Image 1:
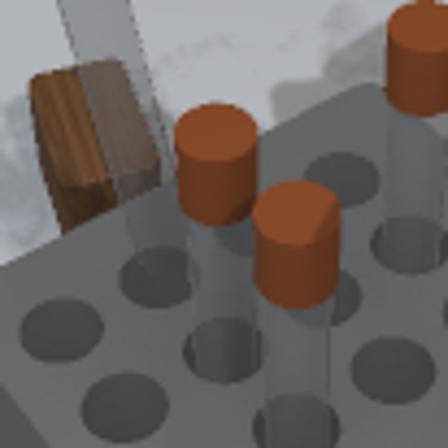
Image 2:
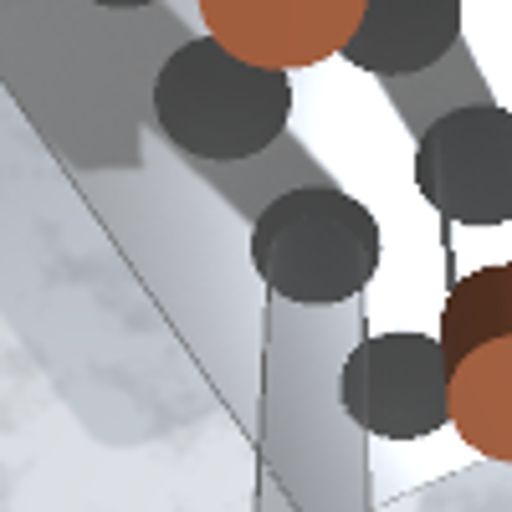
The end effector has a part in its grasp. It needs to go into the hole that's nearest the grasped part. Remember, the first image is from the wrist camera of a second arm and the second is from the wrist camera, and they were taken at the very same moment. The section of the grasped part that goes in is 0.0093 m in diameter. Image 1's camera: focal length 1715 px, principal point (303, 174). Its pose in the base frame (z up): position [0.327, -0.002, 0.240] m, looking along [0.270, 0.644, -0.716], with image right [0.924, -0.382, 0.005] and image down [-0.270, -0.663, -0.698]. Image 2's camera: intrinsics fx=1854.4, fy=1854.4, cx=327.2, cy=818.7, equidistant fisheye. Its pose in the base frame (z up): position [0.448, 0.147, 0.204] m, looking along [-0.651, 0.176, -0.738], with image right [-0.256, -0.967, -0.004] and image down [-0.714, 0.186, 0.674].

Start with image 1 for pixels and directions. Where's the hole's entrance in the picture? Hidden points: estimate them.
(160, 277)
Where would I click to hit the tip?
(168, 255)
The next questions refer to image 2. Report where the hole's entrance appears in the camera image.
(316, 246)
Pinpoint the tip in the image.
(317, 253)
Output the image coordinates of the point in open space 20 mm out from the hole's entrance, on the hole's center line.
(314, 341)
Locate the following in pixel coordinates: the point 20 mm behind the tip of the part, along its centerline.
(314, 379)
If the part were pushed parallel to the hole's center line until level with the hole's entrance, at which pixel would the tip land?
(317, 232)
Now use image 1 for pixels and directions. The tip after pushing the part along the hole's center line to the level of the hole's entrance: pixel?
(169, 276)
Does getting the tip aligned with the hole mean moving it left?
yes
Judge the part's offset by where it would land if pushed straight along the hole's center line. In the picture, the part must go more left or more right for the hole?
More left
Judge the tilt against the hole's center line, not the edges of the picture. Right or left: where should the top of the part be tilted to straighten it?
right
